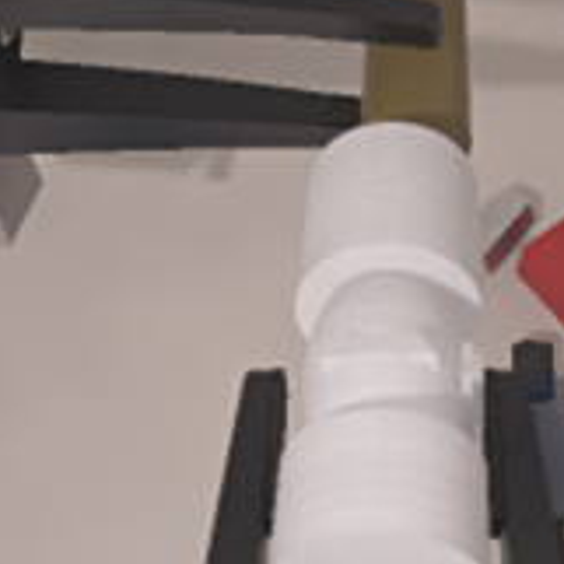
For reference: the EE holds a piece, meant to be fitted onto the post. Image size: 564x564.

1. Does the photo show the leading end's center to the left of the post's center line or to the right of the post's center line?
left
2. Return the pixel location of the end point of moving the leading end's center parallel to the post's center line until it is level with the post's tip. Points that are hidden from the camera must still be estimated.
(394,126)
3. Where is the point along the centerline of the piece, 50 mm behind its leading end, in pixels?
(382,483)
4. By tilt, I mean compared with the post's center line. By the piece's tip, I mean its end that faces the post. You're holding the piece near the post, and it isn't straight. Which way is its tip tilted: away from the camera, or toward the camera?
away
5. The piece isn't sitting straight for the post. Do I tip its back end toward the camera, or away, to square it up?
Away
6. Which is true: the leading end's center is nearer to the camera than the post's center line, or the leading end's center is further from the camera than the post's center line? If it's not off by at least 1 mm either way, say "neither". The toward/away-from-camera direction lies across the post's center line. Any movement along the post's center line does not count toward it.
nearer
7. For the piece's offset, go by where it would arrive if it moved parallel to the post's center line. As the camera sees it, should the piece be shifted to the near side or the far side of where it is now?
the far side
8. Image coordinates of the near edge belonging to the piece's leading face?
(393,121)
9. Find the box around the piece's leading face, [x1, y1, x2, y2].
[309, 121, 477, 249]
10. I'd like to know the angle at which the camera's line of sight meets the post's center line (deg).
45.8 degrees
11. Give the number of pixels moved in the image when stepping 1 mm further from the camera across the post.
4.7
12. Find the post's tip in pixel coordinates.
(415,142)
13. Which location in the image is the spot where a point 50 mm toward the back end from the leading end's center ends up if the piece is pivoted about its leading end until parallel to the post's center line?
(385,515)
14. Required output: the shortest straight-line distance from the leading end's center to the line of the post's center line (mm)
5 mm
